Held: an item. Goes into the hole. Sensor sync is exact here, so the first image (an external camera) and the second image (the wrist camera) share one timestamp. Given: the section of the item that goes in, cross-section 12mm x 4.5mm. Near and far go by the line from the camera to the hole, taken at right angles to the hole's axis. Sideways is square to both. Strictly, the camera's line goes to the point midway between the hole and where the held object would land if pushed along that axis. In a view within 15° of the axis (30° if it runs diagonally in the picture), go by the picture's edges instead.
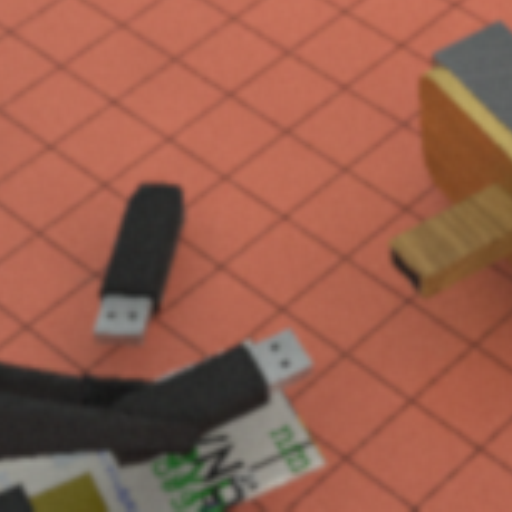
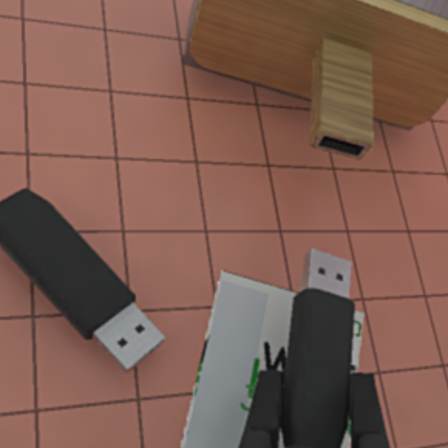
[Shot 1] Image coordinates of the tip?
(301, 351)
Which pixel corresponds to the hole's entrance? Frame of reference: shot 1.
(406, 270)
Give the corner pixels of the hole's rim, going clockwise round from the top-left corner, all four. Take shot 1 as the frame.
(392, 248), (419, 279), (420, 292), (393, 262)
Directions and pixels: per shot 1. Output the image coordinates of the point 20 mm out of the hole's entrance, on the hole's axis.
(336, 308)
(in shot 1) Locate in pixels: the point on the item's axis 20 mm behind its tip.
(225, 387)
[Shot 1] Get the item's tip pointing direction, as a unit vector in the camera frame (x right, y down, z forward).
[0.84, -0.31, 0.45]
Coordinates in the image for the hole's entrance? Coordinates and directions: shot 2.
(341, 145)
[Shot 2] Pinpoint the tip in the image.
(327, 257)
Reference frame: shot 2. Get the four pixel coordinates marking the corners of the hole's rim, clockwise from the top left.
(324, 135), (365, 146), (357, 156), (317, 145)
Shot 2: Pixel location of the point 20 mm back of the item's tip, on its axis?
(321, 328)
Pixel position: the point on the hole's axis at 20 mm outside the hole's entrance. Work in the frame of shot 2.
(341, 209)
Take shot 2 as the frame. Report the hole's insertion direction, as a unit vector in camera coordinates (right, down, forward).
[0.04, -0.92, 0.39]
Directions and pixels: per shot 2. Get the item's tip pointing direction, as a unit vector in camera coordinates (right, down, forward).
[0.10, -0.91, 0.41]
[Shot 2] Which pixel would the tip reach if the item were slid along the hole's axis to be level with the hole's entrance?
(329, 161)
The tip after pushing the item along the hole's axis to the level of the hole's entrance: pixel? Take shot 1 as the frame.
(407, 292)
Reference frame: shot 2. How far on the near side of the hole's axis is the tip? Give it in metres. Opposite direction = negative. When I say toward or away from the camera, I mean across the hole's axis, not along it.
-0.0072
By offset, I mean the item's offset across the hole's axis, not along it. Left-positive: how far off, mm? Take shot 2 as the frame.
3.3 mm
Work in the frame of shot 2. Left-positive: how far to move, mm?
-3.3 mm
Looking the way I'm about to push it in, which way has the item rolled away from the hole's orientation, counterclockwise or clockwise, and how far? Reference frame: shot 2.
Clockwise, 7°.
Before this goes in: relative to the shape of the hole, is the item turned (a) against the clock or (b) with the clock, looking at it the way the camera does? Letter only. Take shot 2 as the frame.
b
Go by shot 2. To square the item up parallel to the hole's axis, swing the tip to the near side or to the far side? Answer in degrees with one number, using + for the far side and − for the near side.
-2
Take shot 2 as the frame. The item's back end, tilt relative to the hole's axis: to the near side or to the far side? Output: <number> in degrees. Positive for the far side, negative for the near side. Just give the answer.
-2
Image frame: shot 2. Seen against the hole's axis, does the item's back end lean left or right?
Left
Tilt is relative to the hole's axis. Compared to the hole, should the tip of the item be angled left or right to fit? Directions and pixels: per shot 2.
Left.
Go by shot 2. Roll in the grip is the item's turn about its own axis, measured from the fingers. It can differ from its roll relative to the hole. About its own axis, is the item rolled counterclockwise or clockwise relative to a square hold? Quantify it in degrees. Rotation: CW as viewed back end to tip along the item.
29° clockwise
